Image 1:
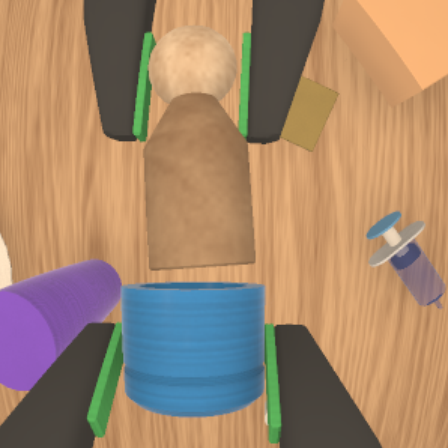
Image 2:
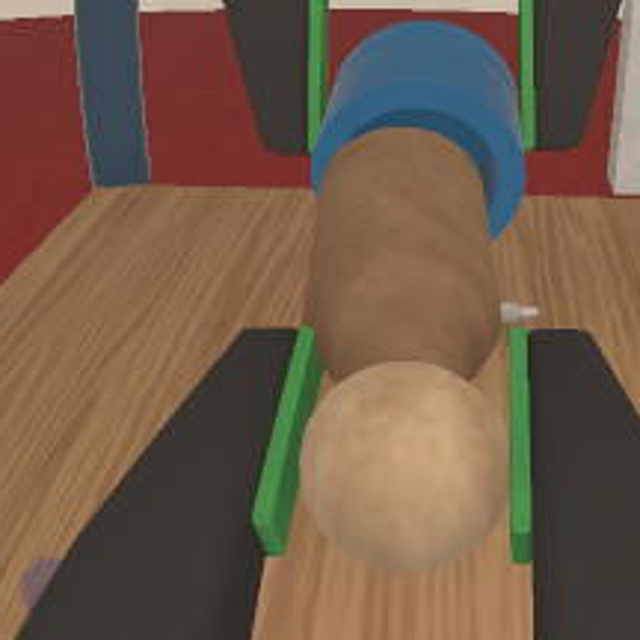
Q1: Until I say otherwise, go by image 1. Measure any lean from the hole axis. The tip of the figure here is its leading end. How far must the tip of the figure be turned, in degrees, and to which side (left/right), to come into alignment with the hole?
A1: 4 degrees, left

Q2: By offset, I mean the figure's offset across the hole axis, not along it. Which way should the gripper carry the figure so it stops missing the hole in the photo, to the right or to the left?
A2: It should carry it to the left.

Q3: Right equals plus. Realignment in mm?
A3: -2.2 mm
